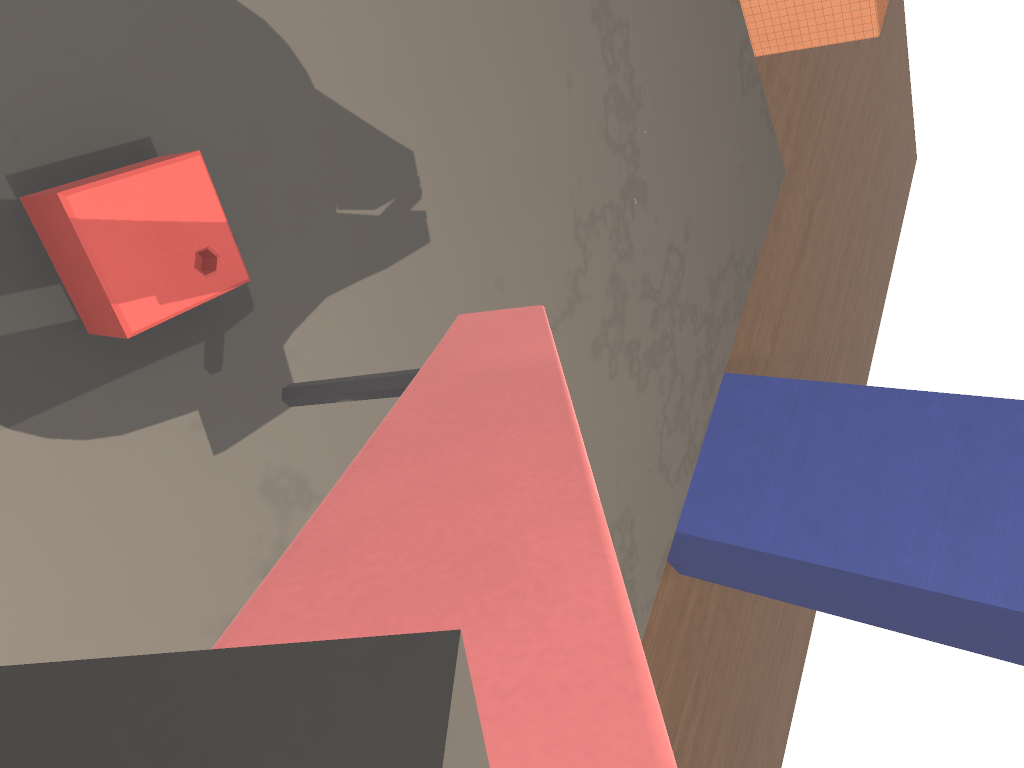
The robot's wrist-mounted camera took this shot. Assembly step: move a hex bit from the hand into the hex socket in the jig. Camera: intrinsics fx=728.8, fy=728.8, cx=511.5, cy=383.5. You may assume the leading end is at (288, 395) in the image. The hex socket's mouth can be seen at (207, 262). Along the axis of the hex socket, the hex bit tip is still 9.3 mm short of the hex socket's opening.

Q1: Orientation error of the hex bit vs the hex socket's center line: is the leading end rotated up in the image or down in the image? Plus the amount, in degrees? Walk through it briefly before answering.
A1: Leading end at (288, 395)
30 mm back along its center line: (384, 385)
If it were straight, that would be at (374, 410)
The difference has a component of 24.8 px up in the image
At about 4.53 px/mm, that's 24.8 / 4.53 = 5.5 mm
Its rear end leans asin(5.5 / 30) = 11° that way, so its leading end points down in the image
=> down, 11°
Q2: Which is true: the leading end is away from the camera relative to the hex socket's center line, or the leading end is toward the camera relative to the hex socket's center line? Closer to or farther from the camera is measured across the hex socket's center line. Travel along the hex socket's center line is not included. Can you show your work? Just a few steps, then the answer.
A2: Leading end at (288, 395), hex socket at (207, 262)
Gap along the axis ≈ 9.3 mm
Pushed straight in, it lands at (265, 391)
Its miss has a component of 67.7 px away from the camera
Scale that way ≈ 3.74 px/mm
Offset = 67.7 / 3.74 = 18.1 mm
=> away
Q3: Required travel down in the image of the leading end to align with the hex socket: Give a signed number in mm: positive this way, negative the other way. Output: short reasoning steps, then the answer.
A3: Leading end at (288, 395), hex socket at (207, 262)
Gap along the axis ≈ 9.3 mm
Pushed straight in, it lands at (265, 391)
Its miss has a component of 123.1 px down in the image
Scale that way ≈ 4.18 px/mm
Offset = 123.1 / 4.18 = 29.4 mm
=> -29.4
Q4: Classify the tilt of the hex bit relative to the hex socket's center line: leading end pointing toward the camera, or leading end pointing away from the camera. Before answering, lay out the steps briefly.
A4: If it were straight, the hex bit would be seen about 38° from end-on
It's seen about 43° from end-on
Its rear end leans 43 - 38 = 5° away from the camera, so its leading end points toward the camera
=> toward
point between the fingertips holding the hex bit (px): (509, 365)
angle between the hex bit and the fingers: 67°
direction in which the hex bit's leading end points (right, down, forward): [-0.86, 0.08, 0.50]
